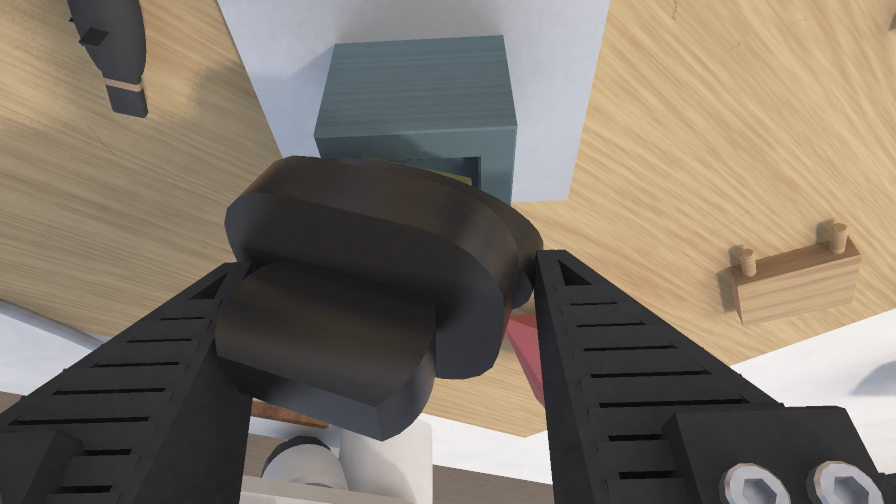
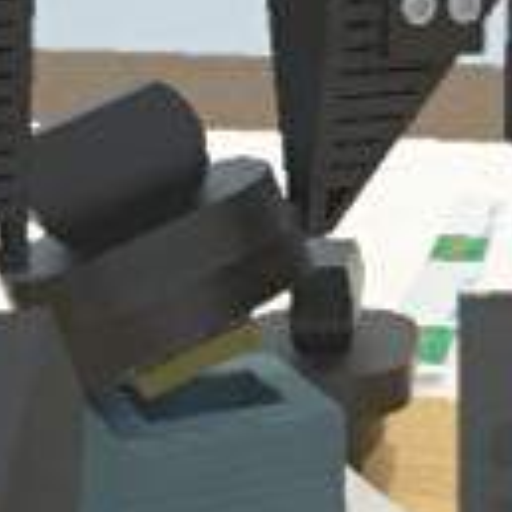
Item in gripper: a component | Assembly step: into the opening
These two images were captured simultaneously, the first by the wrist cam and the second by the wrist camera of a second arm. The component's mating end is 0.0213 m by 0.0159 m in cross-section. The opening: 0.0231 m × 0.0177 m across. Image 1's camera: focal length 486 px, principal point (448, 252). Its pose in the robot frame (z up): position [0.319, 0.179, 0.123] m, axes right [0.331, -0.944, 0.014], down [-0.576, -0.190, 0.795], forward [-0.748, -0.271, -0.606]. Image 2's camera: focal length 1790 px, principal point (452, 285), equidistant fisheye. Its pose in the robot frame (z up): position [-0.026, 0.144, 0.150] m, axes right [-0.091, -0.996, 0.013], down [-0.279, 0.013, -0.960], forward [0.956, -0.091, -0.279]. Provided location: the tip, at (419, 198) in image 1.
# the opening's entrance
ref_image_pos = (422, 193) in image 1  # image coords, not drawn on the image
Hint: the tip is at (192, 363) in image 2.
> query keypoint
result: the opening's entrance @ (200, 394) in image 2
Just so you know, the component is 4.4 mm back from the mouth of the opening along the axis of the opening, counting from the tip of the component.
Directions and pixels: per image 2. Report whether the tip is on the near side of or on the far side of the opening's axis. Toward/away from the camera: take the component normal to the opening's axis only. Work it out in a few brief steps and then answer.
Image 2: tip at (192, 363), opening at (200, 394)
Image 1: tip at (419, 198), opening at (422, 193)
Let g be the gap along the axis, d the offset away from image 2's camera, and s the offset to the right in image 2
s ≈ -1.2 mm
In image 2 it looks 5.1 mm out along the axis: 0.94 g + 0.34 d = 5.1
In image 1 it looks 1.0 mm out along the axis: 0.72 g - 0.68 d + 0.15 s = 1.0
Solving: g = 4.4 mm, d = 2.9 mm
Answer: far side
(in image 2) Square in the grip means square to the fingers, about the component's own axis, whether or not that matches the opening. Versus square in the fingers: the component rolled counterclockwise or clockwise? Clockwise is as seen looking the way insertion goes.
clockwise
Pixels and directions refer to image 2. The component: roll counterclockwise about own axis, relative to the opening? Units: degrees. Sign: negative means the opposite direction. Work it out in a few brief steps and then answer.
Across its tip, its midline runs from (137, 389) to (246, 336)
Matched to the opening, that would run from (137, 390) to (246, 336)
So it's rolled about 2° clockwise
Answer: -2
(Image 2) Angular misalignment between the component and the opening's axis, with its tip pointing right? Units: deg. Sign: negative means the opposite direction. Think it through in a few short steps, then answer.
Tip at (192, 363)
30 mm back along its center line: (122, 195)
If it were straight, that would be at (187, 183)
The difference has a component of 65.5 px left
At about 6.26 px/mm, that's 65.5 / 6.26 = 10.5 mm
Its tail end leans asin(10.5 / 30) = 20° that way, so its tip points right
Answer: 20
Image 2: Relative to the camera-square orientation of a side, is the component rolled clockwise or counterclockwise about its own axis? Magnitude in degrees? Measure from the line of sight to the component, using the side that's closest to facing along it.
10 deg counterclockwise
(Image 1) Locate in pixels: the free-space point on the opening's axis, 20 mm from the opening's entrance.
(420, 272)
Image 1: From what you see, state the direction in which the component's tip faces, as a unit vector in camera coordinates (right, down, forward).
[0.31, -0.67, 0.67]
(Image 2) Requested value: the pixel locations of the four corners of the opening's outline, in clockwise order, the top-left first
(117, 387), (247, 368), (287, 400), (150, 421)
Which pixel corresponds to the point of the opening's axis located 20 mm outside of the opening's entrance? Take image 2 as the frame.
(197, 275)
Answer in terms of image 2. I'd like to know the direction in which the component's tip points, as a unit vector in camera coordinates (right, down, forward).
[0.34, 0.90, 0.28]
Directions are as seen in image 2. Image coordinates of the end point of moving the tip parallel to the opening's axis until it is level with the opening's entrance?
(193, 388)
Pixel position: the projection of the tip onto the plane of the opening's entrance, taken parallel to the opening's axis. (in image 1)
(419, 182)
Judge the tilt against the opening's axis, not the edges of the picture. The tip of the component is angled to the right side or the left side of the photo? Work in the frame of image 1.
It is angled to the right side.
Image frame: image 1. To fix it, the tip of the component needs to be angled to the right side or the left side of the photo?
It needs to be angled to the left side.
